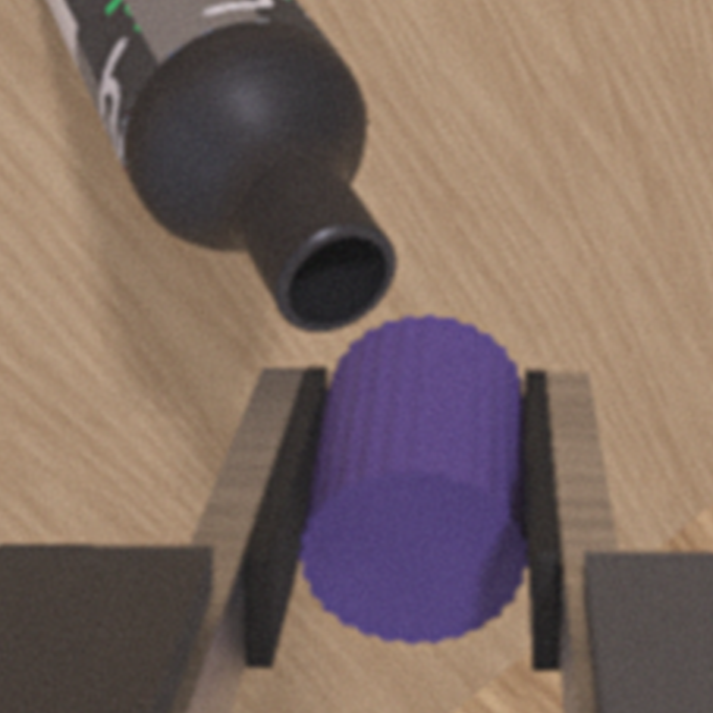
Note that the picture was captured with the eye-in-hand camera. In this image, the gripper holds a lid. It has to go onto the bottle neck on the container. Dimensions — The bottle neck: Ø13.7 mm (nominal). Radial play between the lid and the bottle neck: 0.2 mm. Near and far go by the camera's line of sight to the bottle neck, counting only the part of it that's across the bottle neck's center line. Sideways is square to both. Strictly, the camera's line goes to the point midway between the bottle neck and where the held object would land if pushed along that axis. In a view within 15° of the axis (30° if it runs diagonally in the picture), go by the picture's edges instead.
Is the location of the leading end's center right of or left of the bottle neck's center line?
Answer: right

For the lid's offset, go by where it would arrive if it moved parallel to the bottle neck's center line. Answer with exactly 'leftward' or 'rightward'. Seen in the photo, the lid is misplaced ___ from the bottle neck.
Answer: rightward

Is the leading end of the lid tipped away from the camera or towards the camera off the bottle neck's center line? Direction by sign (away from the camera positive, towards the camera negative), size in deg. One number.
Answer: 16

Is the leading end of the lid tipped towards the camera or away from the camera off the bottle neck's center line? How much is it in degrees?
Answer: 16° away

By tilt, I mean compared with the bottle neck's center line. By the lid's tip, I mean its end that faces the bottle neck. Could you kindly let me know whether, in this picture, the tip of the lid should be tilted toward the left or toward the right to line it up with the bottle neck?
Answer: The tip should be tilted toward the left.

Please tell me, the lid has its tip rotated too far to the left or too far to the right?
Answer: Too far to the right.

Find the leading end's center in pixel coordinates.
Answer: (426,395)

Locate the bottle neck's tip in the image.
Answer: (338,281)

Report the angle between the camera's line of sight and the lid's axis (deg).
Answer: 40

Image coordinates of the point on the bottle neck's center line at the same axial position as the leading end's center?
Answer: (416,407)

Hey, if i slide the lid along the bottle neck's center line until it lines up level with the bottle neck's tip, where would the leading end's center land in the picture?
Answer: (347,270)
